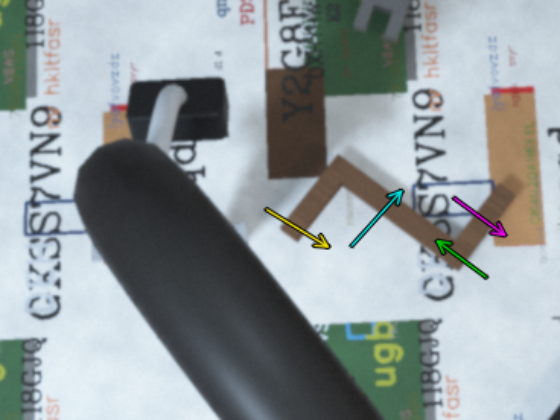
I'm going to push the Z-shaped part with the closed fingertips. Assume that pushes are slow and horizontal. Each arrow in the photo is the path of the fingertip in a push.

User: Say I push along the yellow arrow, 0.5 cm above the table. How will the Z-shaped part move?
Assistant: It slides, and turns counterclockwise by about 15° (seen from above).

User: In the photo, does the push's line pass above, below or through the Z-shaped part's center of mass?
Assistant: Below it

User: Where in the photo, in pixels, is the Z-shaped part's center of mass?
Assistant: (398, 212)

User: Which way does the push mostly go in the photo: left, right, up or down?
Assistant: right

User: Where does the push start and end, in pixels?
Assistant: From (266, 209) to (327, 246)
